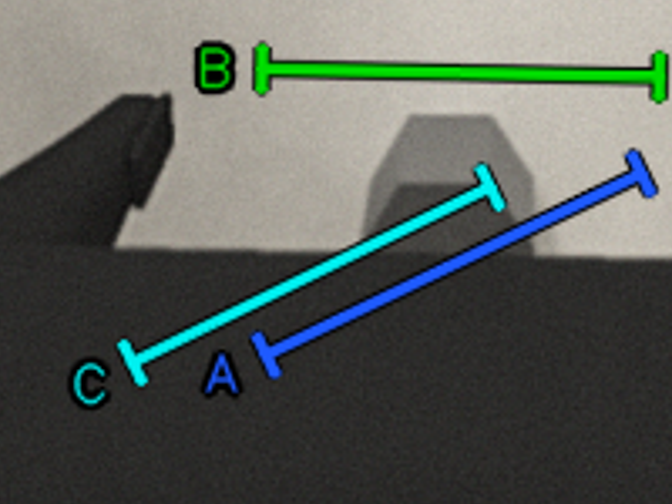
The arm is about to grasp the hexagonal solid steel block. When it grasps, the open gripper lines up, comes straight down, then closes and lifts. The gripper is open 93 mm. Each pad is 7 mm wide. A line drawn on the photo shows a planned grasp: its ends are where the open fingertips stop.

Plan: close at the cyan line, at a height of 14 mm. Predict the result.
A finger hits the hexagonal solid steel block on the way in.
